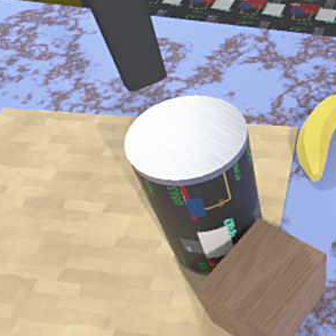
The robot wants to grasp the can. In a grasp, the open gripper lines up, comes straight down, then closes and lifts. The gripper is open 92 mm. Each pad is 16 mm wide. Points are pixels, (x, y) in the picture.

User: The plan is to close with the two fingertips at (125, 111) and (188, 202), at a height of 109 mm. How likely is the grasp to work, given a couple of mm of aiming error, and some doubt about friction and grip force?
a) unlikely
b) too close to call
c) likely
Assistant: b
